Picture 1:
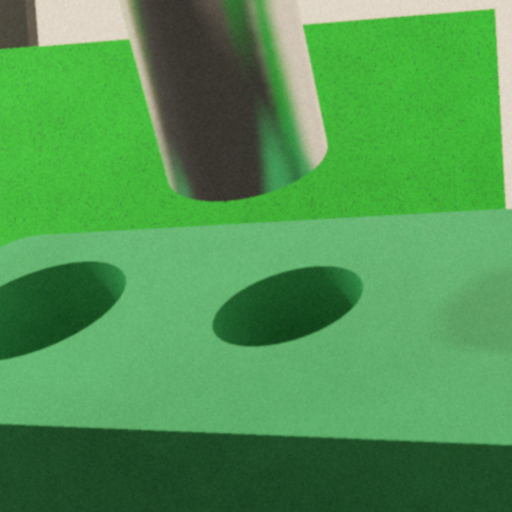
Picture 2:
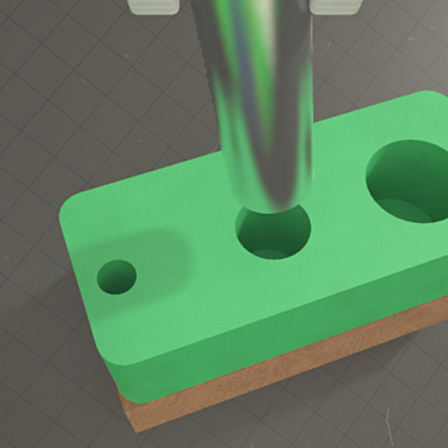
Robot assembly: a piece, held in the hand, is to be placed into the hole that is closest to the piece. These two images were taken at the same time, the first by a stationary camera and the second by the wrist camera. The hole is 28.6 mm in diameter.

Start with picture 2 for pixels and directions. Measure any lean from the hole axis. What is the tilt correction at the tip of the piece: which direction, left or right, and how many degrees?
Left, 7°
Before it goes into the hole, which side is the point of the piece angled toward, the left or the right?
It's angled toward the right.
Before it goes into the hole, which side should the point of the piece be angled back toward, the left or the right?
It should be angled back toward the left.
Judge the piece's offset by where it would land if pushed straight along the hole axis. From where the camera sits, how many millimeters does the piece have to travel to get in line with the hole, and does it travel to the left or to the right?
2 mm, to the right
